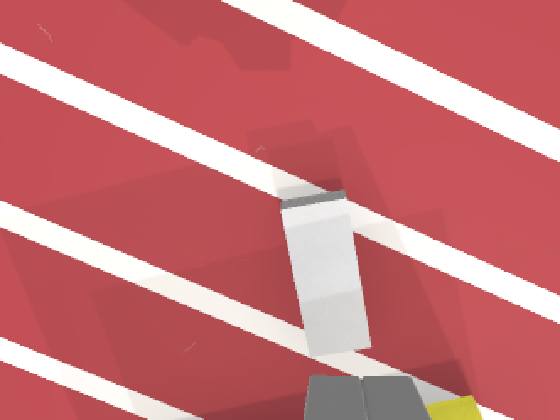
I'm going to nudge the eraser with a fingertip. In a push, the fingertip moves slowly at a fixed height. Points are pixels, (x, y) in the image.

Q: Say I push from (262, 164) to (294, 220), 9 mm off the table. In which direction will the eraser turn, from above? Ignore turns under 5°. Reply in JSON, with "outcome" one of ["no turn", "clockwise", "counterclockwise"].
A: {"outcome": "no turn"}

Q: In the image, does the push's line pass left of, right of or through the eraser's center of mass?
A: Through it

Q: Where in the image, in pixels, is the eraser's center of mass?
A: (326, 274)

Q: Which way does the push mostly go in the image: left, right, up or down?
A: down
